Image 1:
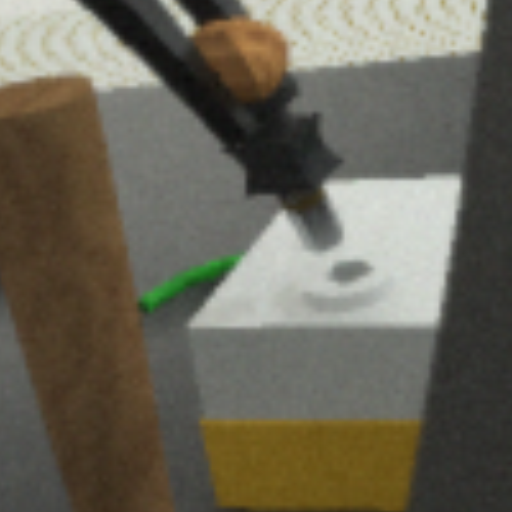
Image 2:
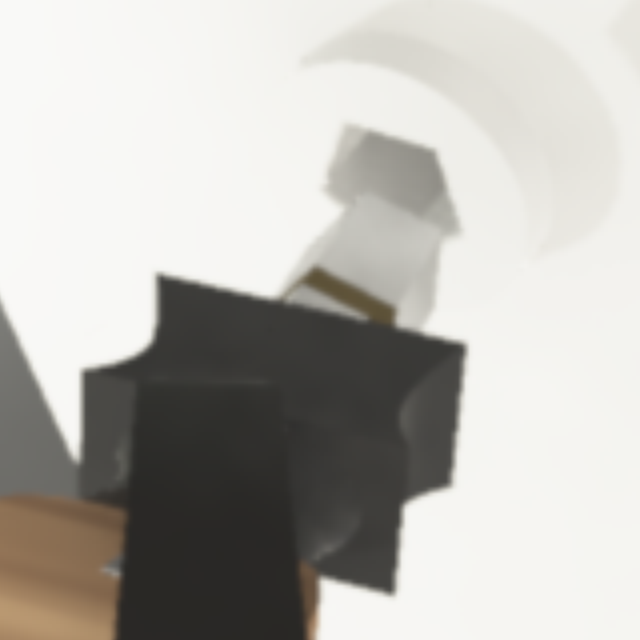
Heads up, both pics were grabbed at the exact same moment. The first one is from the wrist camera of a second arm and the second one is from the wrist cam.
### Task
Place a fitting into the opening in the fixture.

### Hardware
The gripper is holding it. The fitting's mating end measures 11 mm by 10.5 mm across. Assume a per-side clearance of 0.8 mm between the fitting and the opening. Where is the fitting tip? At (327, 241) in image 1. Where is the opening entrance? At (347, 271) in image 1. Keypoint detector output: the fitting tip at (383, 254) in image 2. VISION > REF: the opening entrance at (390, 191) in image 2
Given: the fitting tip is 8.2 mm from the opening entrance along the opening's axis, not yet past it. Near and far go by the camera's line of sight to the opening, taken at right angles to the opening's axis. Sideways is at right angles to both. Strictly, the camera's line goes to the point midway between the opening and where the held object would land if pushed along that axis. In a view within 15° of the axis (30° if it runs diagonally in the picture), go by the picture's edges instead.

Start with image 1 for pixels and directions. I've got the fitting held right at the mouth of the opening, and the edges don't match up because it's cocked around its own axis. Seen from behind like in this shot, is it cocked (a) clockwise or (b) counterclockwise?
a

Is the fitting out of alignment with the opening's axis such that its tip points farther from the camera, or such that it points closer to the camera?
farther

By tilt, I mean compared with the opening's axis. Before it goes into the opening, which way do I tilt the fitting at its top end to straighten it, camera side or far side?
Far side

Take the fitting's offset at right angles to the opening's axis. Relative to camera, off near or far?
Far

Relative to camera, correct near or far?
Near

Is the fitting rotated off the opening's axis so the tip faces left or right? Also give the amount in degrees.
15.6° right

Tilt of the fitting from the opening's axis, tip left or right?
right

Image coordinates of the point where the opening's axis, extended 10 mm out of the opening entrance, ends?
(341, 234)

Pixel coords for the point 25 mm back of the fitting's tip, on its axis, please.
(284, 158)

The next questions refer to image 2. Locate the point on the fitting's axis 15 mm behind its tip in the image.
(321, 351)

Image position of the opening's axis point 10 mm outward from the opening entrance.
(329, 265)

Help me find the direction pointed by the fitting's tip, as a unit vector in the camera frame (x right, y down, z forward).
[0.35, -0.50, 0.79]

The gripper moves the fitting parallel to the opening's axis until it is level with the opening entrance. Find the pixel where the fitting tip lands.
(432, 192)

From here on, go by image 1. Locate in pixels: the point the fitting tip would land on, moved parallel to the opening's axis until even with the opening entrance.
(332, 271)
